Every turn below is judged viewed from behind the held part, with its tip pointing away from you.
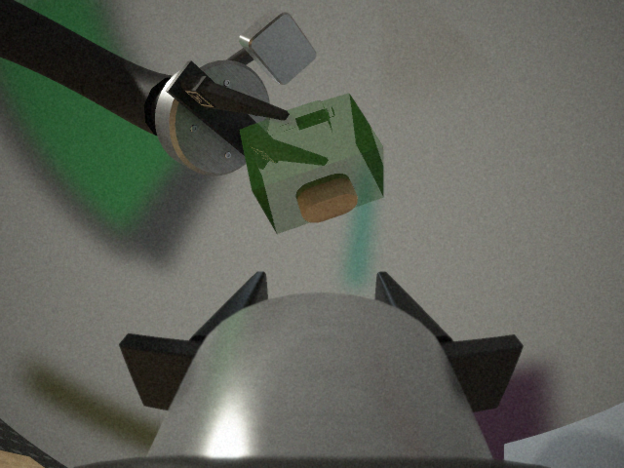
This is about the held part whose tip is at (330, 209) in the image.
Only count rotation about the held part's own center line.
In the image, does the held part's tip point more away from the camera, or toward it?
Toward

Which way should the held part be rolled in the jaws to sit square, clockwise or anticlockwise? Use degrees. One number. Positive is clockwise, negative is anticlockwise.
18

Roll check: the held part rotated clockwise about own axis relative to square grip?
No
